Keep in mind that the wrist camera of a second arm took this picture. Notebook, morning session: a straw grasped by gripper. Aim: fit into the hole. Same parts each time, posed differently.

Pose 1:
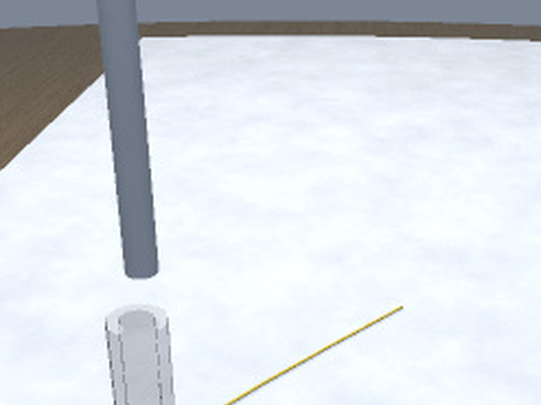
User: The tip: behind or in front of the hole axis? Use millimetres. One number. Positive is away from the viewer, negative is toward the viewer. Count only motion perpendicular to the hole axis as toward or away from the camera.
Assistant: 3
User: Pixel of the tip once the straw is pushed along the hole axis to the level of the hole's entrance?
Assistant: (145, 312)

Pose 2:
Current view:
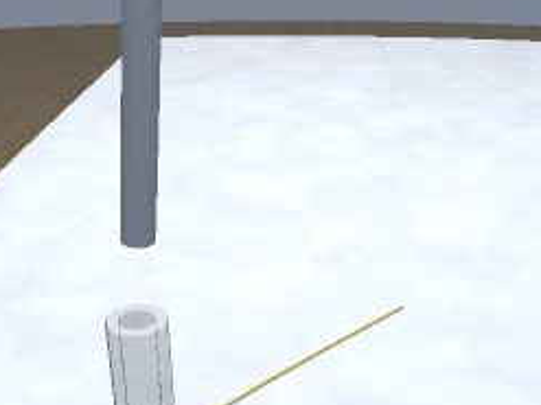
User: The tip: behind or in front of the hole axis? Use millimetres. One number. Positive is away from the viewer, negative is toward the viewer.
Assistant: -1
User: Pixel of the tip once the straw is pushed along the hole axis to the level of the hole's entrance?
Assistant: (145, 320)

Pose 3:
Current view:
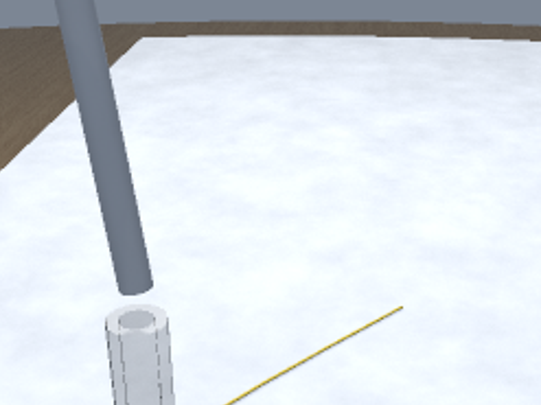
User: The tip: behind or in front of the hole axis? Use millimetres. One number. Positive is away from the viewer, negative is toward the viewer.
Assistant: -4
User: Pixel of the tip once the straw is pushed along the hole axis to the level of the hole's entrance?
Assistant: (139, 327)

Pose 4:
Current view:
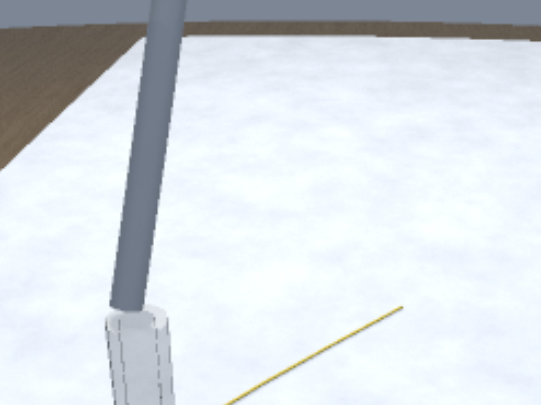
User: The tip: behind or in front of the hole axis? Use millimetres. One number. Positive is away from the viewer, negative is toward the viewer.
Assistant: 1
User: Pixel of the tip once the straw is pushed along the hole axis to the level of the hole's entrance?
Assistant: (127, 318)

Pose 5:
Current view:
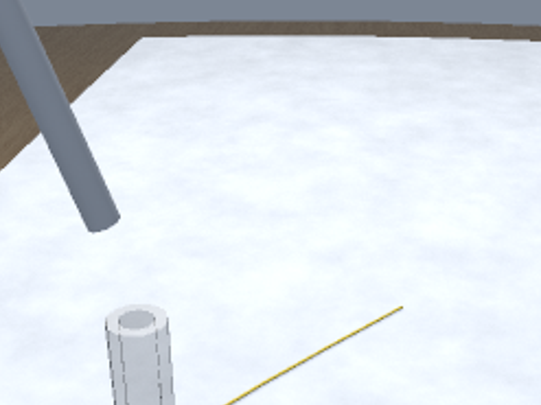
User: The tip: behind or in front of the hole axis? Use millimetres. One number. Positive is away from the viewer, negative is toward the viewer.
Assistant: 2
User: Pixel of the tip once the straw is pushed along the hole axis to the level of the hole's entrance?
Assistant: (114, 317)

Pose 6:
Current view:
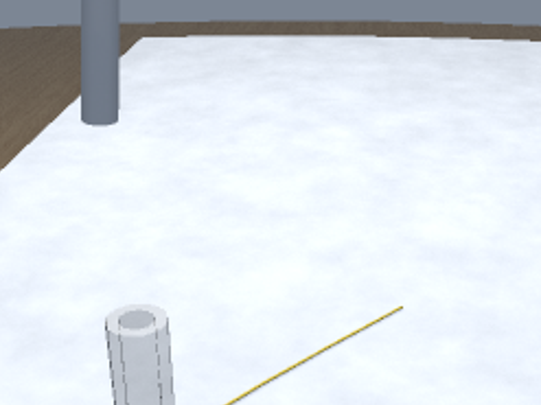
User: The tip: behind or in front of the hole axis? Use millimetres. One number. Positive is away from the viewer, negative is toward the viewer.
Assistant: 2
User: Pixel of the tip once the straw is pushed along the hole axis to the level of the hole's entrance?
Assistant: (120, 316)

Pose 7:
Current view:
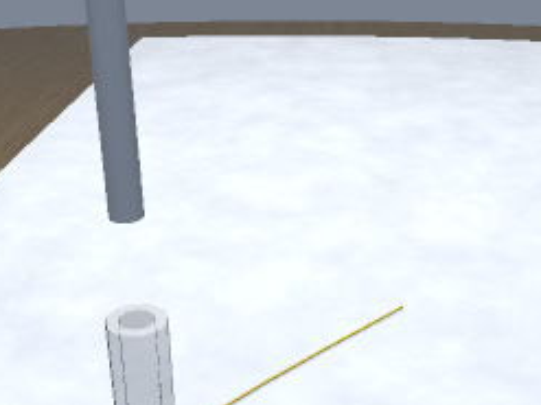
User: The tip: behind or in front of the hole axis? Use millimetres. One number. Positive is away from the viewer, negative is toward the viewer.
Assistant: 0
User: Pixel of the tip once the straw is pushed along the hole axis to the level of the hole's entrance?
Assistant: (136, 319)

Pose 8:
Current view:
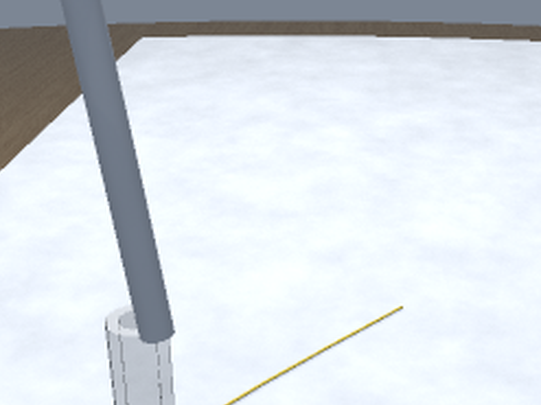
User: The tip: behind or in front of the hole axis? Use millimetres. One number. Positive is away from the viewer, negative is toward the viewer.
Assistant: -11
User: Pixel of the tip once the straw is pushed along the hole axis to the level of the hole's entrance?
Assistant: (157, 341)
